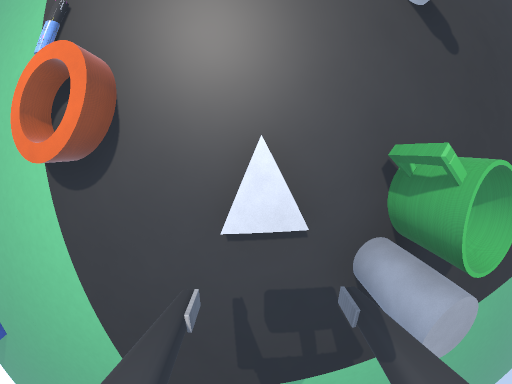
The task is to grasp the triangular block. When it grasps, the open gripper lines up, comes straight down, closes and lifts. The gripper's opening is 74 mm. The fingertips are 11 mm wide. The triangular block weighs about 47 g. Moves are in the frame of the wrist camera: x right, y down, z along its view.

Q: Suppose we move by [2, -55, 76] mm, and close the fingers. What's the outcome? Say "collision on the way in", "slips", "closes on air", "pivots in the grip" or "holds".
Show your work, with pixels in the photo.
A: Open fingertips: [222, 192] and [313, 192]
Their height above the table: 9 mm
Way in: clear.
The fingers overlap it by 10 mm from their tips.
Width at the pads: 46 mm
Once gripped, the pads press on it about 25° from head-on.
Weight: about 47 g
Center of mass: [263, 199], 5 mm horizontally from the middle of where it's gripped
The pads can hold that.
Answer: holds

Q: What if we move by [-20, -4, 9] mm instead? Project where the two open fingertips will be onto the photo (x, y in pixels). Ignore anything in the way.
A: [170, 281] and [301, 283]

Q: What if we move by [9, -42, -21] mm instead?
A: [205, 224] and [378, 222]
